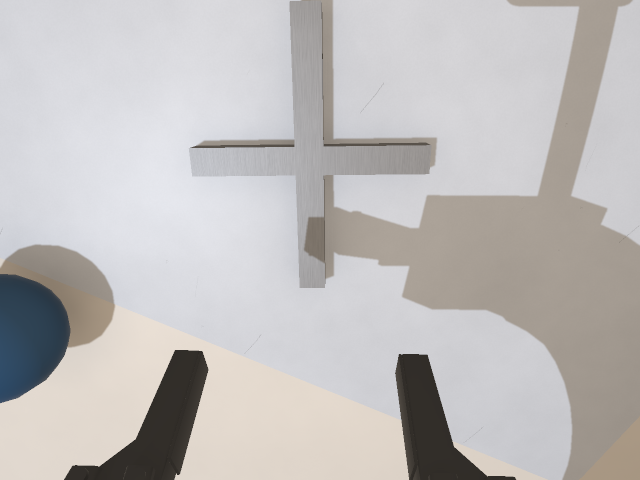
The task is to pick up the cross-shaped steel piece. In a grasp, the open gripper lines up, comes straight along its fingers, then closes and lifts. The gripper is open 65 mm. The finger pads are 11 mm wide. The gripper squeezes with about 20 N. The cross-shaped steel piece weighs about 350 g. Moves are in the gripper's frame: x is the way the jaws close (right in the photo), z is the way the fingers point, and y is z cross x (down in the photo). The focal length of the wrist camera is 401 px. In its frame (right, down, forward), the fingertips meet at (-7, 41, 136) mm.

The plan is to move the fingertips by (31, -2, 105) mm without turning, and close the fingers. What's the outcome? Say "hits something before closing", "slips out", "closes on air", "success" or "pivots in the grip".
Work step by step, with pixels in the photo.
Open fingertips: (310, 190) and (432, 191)
Their height above the table: 7 mm
Way in: a finger hits the cross-shaped steel piece at (296, 206).
Answer: hits something before closing
